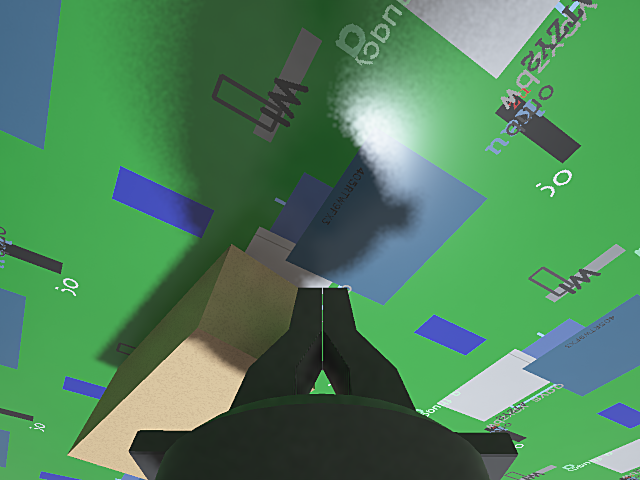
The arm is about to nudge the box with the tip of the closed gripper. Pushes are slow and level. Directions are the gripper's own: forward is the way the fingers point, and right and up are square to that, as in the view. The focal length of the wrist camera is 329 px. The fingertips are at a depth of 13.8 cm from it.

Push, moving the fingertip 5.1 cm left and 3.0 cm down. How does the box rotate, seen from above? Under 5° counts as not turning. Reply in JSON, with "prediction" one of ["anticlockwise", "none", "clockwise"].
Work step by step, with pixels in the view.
The push goes from [322, 307] to [214, 352].
In the view, it goes mostly left.
The center of mass is at [194, 375]. Projected to the push's height, it's at [189, 391].
The push's line passes above the center of mass.
Pushing left, above the center of mass, turns it counterclockwise.
Answer: {"prediction": "anticlockwise"}

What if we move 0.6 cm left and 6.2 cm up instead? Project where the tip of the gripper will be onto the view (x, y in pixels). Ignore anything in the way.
[304, 166]

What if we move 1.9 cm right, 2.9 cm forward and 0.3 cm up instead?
[360, 260]

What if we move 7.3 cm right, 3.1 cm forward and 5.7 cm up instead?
[506, 149]
